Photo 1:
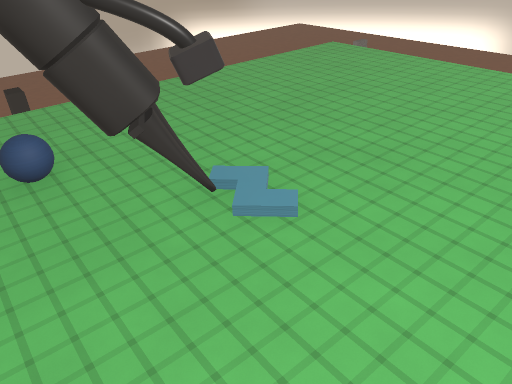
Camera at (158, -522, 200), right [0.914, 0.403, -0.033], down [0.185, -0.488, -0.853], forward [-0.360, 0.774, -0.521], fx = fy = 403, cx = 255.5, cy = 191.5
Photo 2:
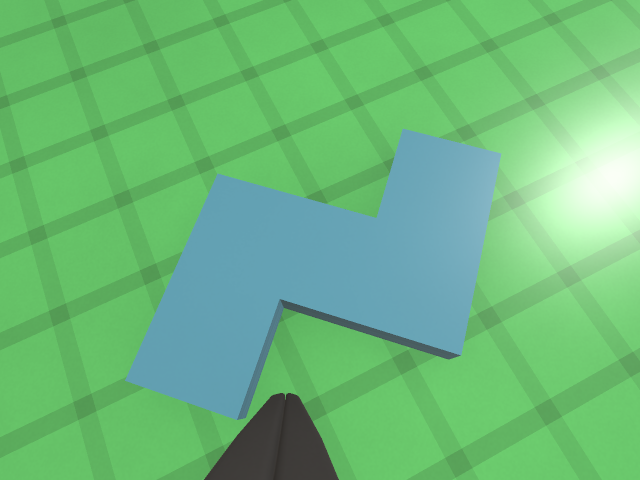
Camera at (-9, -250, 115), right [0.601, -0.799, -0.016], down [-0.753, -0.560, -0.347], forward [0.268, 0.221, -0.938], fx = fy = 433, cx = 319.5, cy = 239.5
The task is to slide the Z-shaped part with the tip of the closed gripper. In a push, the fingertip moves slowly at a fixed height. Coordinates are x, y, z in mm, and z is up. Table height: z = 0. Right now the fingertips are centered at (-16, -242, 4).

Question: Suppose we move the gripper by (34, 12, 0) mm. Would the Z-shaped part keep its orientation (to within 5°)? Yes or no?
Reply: Yes
